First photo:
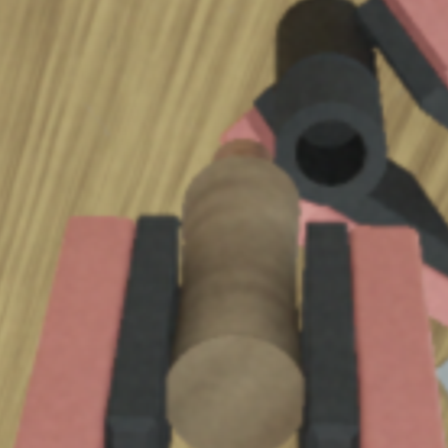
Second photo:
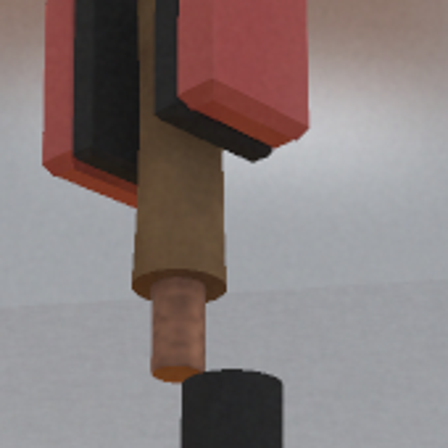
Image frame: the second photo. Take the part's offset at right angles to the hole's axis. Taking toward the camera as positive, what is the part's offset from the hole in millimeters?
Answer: -4 mm
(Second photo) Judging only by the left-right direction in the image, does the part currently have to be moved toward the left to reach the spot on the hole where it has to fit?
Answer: No
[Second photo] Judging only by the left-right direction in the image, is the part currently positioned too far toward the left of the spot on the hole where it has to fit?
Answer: Yes
